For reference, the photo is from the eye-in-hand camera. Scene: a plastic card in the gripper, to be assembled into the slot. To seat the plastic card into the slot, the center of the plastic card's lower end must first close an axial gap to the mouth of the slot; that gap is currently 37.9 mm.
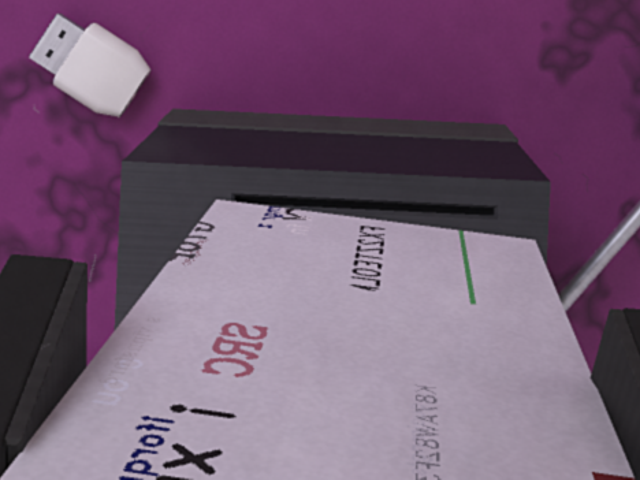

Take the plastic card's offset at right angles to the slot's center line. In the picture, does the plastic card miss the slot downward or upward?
It misses upward in the picture.

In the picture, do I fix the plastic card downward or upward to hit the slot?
Fix it downward in the picture.

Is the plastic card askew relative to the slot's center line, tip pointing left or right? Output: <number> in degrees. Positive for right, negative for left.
4

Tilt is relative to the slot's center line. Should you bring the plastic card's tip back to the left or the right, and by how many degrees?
The left, 4°

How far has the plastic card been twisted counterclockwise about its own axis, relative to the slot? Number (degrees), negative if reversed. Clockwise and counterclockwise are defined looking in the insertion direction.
-3

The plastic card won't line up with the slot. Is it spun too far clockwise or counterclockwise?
It's spun 3° too far clockwise.

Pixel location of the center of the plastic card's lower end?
(373, 221)

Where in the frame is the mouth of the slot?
(364, 206)

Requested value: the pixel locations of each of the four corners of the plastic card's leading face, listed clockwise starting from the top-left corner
(224, 200), (526, 238), (525, 243), (224, 205)

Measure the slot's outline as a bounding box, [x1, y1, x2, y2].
[237, 196, 491, 216]

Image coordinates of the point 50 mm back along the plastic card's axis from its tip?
(355, 350)

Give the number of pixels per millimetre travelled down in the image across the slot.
4.8

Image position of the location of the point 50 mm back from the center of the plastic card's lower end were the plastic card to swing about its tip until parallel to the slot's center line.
(385, 351)

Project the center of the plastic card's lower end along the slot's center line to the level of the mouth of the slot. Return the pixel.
(368, 167)
